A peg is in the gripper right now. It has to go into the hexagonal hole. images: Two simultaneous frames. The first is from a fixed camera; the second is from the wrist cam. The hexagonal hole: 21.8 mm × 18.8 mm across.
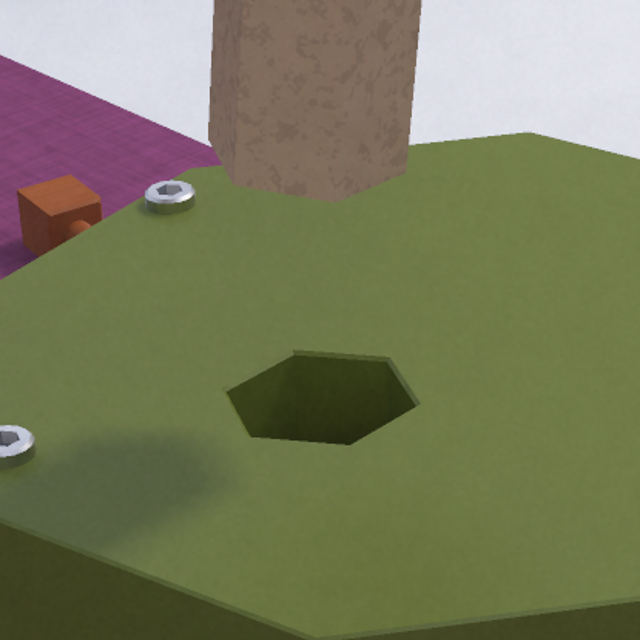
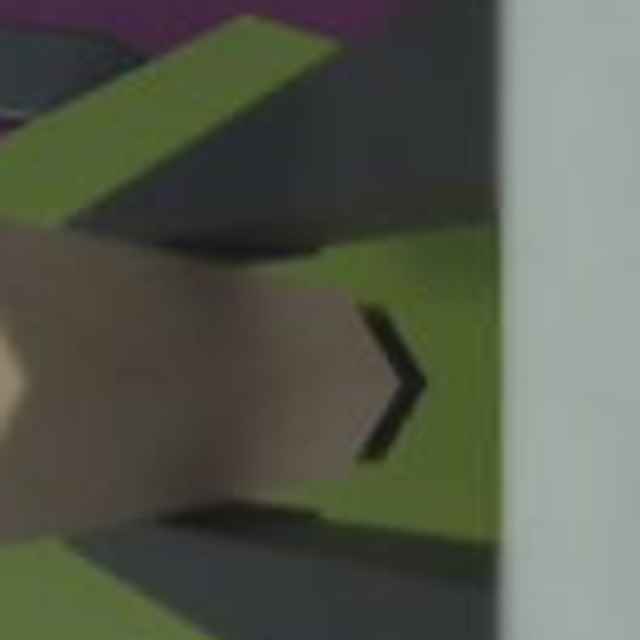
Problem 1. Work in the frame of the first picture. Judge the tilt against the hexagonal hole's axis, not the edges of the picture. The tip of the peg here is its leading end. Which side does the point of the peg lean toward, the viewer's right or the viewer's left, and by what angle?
The viewer's left, 6°
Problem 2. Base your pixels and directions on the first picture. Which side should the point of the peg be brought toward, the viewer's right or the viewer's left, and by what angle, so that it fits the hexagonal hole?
The viewer's right, 6°
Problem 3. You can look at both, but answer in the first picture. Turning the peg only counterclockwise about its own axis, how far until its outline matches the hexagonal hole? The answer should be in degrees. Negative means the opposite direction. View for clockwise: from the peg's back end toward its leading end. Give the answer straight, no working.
0
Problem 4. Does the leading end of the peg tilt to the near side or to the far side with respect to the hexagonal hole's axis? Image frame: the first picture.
far side
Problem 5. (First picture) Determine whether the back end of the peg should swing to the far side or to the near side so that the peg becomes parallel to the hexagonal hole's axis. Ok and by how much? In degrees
far side, 2°
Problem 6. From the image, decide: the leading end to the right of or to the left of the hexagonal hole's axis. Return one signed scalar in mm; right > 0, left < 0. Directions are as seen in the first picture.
0.0
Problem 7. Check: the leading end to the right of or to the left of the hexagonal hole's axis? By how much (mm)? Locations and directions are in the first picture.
0.0 mm
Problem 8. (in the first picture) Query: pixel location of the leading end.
(306, 155)
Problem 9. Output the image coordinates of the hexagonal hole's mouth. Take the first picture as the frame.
(320, 395)
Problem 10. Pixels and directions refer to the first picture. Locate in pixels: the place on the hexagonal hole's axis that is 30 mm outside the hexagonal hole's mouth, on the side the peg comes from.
(306, 144)
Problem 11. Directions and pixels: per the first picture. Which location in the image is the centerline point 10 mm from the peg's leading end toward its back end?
(312, 66)
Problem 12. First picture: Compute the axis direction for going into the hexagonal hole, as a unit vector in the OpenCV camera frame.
[0.04, 0.83, 0.55]
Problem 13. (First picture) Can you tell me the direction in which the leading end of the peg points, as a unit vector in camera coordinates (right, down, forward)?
[-0.07, 0.82, 0.57]
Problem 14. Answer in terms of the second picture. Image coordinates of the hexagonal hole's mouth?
(334, 383)
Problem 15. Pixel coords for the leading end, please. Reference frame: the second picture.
(294, 383)
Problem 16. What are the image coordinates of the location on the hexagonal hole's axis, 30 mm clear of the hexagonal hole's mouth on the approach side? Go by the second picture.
(292, 383)
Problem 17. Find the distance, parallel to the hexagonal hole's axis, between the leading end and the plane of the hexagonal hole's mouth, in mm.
28.7 mm
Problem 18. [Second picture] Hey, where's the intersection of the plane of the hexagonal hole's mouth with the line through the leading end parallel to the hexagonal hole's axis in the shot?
(334, 383)
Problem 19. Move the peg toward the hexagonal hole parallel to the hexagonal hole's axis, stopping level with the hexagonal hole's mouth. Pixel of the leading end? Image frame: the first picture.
(320, 395)
